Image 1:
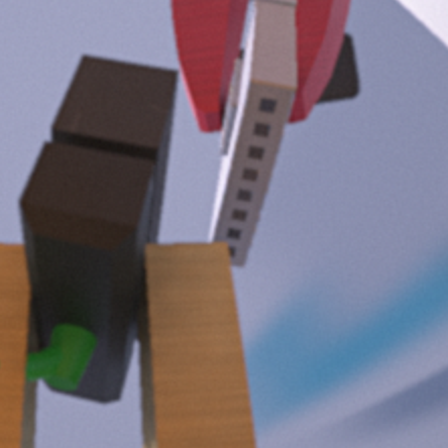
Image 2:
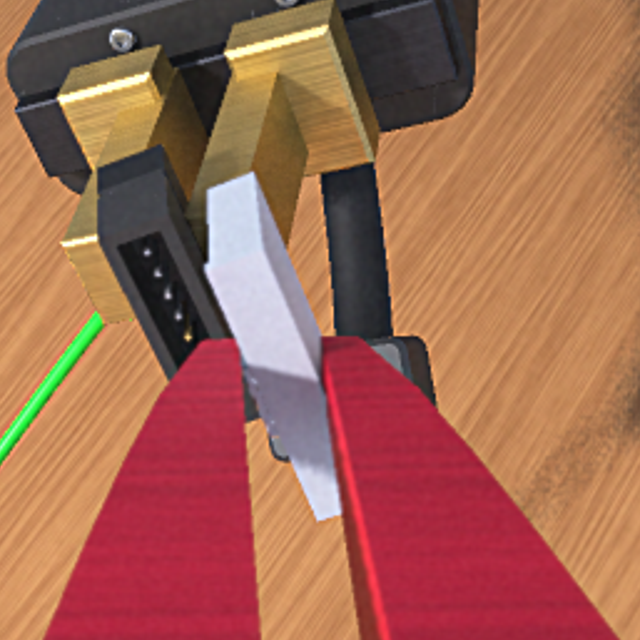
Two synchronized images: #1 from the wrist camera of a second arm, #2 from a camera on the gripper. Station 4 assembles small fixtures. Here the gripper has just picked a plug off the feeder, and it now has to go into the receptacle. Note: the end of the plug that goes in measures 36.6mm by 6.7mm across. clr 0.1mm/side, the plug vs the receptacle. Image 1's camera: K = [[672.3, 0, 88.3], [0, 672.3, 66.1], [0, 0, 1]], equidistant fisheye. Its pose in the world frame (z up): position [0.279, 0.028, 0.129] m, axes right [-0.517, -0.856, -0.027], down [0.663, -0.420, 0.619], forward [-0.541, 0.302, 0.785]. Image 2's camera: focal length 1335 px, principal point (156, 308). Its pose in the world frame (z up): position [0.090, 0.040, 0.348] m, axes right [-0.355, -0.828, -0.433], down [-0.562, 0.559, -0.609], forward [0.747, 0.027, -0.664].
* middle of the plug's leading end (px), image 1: (247, 185)
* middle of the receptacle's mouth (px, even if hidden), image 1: (123, 181)
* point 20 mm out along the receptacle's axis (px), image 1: (152, 85)
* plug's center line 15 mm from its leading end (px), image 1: (252, 128)
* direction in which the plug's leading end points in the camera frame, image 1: [-0.25, 0.50, -0.83]
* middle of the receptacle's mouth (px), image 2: (183, 333)
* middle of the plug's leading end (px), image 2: (278, 292)
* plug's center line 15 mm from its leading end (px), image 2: (285, 342)
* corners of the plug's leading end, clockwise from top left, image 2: (207, 189), (253, 171), (344, 389), (301, 404)
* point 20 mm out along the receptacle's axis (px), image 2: (191, 414)
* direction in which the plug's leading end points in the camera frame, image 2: [0.02, -0.44, 0.90]
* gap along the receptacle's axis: 10.7 mm
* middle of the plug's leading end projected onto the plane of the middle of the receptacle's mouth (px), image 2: (270, 252)
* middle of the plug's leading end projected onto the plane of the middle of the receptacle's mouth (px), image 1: (239, 241)
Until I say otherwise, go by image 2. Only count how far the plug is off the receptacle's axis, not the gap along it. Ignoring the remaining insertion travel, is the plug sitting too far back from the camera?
No.
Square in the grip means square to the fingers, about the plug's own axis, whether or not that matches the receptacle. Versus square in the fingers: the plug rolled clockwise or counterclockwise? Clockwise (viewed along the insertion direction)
counterclockwise
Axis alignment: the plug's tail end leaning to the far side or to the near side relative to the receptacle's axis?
near side
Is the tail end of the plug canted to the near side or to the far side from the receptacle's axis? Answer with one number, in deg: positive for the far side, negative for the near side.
-8
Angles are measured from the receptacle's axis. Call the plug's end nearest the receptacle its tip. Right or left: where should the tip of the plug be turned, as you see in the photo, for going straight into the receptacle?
left
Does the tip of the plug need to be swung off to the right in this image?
No.
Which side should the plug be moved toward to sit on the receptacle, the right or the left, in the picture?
left
